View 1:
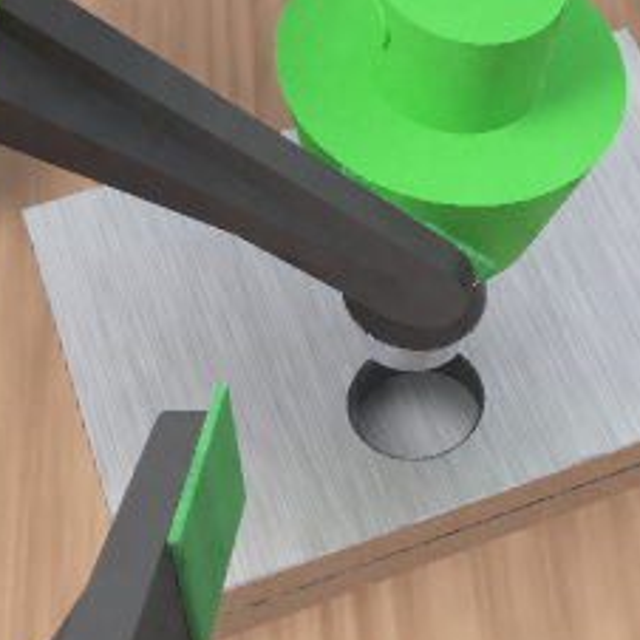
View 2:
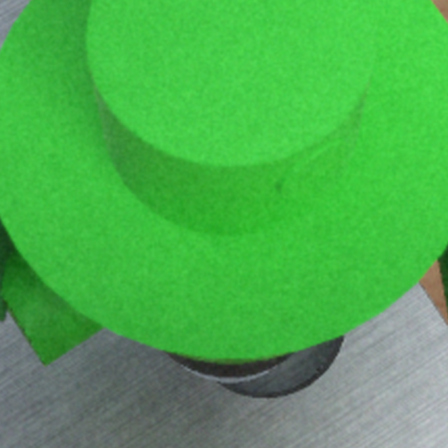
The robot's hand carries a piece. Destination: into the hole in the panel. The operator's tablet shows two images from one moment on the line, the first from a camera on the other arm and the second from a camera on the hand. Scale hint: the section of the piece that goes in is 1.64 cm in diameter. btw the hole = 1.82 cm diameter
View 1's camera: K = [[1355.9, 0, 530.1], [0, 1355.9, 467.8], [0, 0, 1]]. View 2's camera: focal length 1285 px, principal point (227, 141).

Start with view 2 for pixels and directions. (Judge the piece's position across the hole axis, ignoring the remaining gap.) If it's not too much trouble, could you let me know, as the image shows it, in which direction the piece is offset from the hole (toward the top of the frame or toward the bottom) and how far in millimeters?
Toward the bottom of the frame, 1.0 mm
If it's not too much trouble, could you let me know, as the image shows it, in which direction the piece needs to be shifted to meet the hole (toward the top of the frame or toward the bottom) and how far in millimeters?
Toward the top of the frame, 1.0 mm
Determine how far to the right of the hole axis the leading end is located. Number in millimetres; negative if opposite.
-4.5
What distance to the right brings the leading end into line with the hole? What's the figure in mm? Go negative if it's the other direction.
+4.5
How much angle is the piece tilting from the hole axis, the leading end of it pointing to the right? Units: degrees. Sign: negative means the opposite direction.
+2
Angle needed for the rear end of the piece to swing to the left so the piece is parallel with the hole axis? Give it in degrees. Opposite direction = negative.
-2
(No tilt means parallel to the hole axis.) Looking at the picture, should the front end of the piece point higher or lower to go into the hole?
higher
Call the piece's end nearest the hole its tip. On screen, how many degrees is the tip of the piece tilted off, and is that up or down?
10°, down
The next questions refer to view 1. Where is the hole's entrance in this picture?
(415, 399)
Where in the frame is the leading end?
(408, 321)
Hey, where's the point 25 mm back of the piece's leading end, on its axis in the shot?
(429, 206)
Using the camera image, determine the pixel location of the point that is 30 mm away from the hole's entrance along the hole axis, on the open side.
(397, 274)
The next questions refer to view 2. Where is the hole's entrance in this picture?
(264, 314)
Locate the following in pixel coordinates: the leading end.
(229, 309)
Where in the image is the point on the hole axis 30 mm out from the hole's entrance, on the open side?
(281, 277)
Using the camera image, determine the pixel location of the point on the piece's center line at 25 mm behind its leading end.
(230, 228)
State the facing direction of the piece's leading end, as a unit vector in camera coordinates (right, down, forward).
[0.00, 0.41, 0.91]
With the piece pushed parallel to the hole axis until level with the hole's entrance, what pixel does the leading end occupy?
(226, 322)
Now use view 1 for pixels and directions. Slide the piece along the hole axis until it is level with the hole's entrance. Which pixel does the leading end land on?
(415, 371)
